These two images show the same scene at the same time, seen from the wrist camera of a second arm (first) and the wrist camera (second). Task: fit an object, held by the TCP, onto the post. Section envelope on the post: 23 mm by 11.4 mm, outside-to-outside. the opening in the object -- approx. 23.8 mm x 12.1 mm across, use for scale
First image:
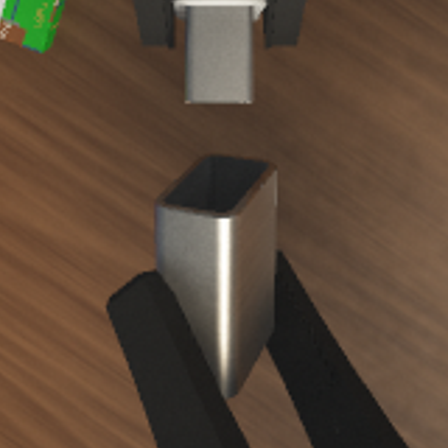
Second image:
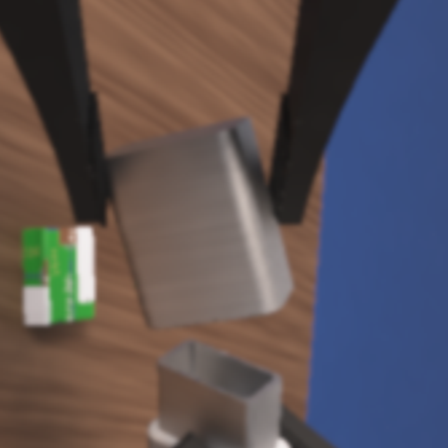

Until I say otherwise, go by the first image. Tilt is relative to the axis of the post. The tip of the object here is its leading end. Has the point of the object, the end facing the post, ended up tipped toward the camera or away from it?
Toward the camera
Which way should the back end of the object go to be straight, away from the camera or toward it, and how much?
Toward the camera, 19 degrees.
